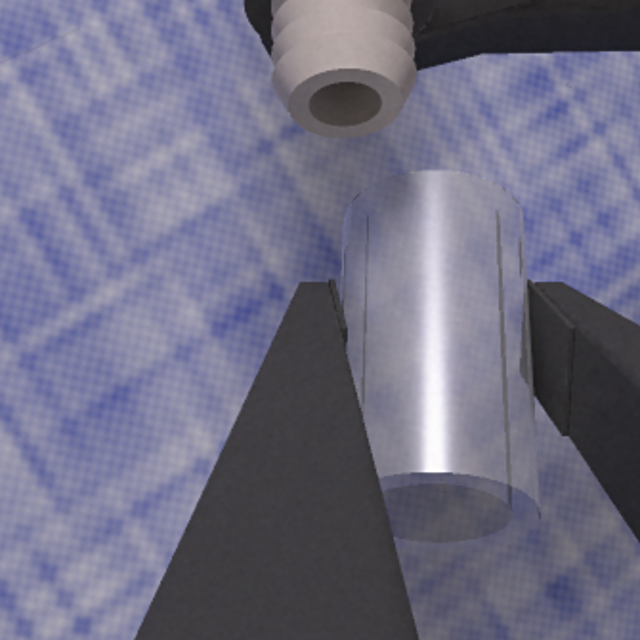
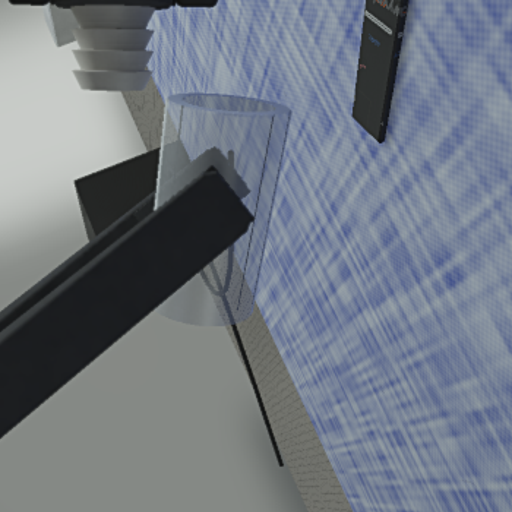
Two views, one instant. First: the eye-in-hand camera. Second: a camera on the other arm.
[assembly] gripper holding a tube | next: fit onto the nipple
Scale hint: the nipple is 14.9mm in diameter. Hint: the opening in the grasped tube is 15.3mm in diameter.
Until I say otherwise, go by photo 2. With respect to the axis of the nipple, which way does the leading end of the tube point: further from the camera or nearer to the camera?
nearer

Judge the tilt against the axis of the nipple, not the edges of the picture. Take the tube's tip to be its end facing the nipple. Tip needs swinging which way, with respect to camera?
Away from the camera.

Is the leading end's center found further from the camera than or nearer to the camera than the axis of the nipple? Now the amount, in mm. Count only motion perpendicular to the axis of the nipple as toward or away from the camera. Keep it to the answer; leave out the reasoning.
13.1 mm nearer

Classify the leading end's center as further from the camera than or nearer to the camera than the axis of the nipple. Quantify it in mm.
13.1 mm nearer

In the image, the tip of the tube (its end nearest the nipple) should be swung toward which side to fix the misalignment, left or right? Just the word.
left
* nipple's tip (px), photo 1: (345,104)
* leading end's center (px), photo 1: (432,223)
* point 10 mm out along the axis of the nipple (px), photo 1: (348,187)
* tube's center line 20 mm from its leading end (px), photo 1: (433,374)
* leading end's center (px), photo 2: (228,103)
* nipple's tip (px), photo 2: (112,89)
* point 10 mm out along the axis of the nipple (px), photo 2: (112,145)
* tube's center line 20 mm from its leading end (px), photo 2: (211,220)
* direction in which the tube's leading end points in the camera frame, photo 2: [0.07, -0.86, -0.50]
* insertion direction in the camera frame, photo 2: [0.01, -0.90, -0.43]
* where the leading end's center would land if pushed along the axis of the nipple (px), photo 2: (229,95)
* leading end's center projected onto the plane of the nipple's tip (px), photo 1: (432,215)

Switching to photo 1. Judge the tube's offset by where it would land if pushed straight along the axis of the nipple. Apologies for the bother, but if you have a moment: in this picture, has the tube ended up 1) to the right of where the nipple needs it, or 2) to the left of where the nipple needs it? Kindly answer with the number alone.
1

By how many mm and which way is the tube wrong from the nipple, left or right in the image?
8.6 mm right
